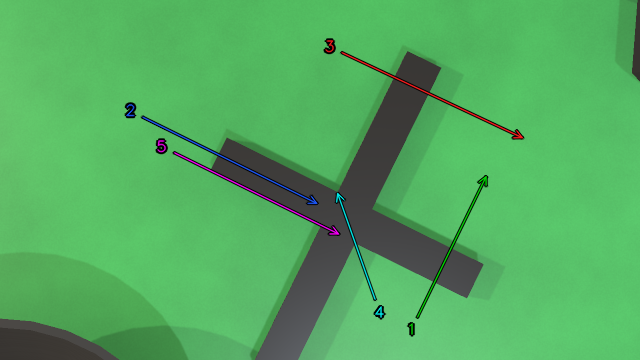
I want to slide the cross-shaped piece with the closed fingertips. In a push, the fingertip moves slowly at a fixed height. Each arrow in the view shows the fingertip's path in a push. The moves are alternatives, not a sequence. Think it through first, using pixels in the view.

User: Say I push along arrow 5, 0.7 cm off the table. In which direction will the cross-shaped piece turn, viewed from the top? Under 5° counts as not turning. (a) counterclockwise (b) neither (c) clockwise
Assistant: Center of mass: (346, 217)
Path: (174, 152) to (338, 233)
Looking along the push, its line passes 0.8 cm right of the center of mass.
Pushing on the right turns it counterclockwise.
Answer: a

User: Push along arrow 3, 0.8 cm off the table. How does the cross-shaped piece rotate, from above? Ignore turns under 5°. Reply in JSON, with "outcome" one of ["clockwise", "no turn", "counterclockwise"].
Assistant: Center of mass: (346, 217)
Path: (341, 52) to (522, 137)
Looking along the push, its line passes 6.8 cm left of the center of mass.
Pushing on the left turns it clockwise.
Answer: {"outcome": "clockwise"}
